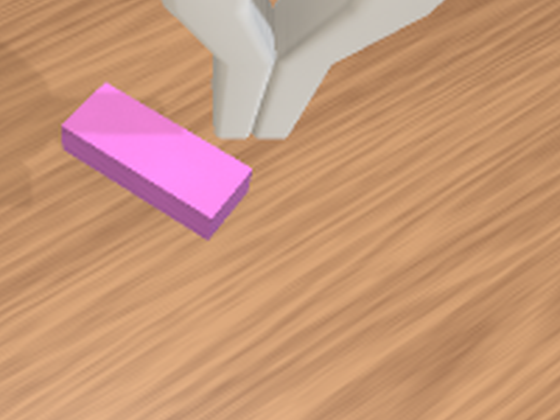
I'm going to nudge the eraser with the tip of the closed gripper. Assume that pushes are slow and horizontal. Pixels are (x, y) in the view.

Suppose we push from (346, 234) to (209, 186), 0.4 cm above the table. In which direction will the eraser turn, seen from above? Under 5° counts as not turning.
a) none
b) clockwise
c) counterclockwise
a
